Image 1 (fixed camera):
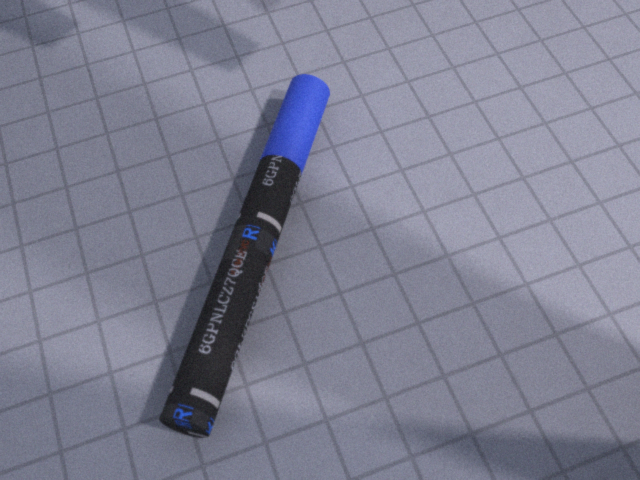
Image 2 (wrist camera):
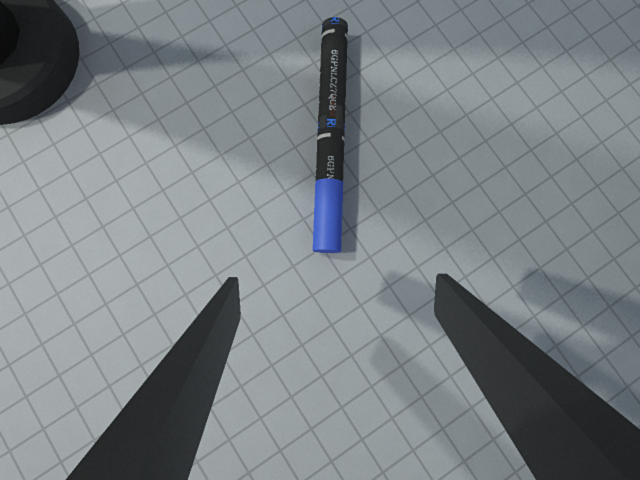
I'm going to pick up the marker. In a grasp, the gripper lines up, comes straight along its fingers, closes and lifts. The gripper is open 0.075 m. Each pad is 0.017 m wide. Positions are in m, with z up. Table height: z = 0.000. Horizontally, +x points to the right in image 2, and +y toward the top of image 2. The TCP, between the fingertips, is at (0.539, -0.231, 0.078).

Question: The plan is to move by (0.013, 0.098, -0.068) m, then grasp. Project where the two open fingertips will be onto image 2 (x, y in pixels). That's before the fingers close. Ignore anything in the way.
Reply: (287, 129) and (414, 127)

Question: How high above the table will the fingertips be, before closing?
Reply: 0.009 m

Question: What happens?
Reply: It's held firmly, and lifts cleanly.

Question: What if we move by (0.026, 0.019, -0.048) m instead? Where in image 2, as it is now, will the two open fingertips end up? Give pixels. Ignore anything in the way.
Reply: (309, 260) and (456, 257)

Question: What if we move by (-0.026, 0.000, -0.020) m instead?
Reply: (187, 297) and (361, 293)

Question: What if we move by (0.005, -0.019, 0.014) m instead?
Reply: (244, 352) and (463, 347)

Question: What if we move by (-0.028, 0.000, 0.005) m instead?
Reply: (160, 296) and (363, 292)

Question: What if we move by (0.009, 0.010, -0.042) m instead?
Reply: (274, 277) and (426, 274)

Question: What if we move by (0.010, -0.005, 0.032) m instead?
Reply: (252, 312) and (498, 307)

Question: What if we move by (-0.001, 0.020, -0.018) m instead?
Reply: (246, 250) and (418, 247)

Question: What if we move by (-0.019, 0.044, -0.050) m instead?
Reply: (223, 212) and (367, 210)
